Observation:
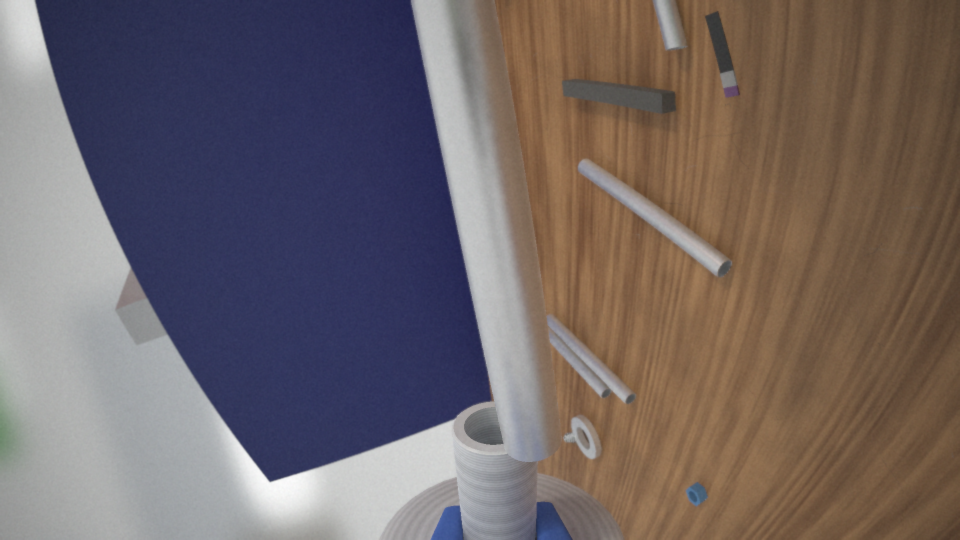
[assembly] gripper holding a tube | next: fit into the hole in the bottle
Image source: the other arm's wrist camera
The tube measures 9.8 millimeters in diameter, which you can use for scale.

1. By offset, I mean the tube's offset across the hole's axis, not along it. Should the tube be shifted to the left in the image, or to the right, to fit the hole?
It should be shifted to the left.

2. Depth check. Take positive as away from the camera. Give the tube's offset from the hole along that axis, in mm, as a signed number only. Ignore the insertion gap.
-5.9

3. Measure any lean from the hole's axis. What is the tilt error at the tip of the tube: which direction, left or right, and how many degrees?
Right, 7°

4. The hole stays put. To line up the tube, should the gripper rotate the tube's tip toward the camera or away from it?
Rotate the tip 3° toward the camera.
